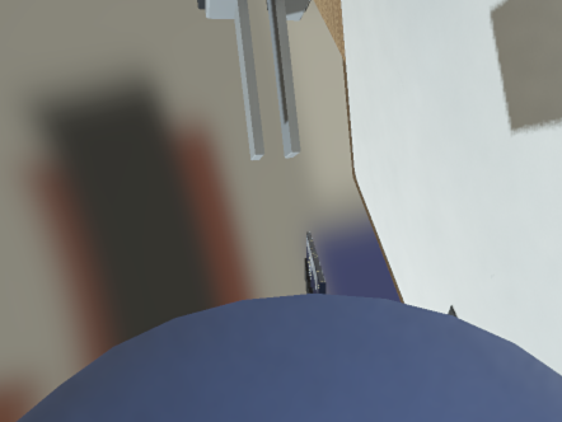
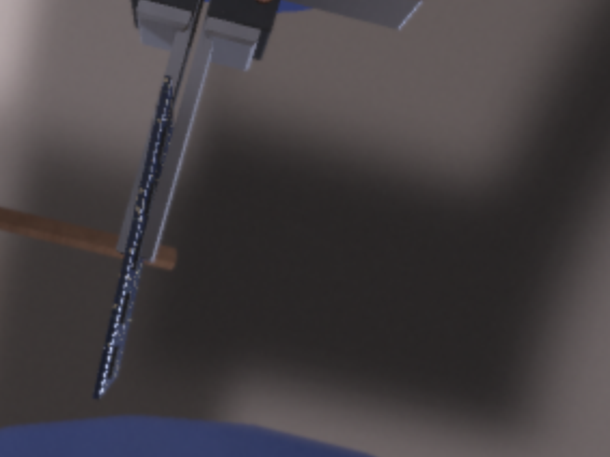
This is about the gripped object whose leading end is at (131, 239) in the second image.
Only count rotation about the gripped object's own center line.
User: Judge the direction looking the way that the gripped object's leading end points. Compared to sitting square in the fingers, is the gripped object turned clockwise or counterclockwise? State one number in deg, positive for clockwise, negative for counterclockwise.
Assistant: 2.9
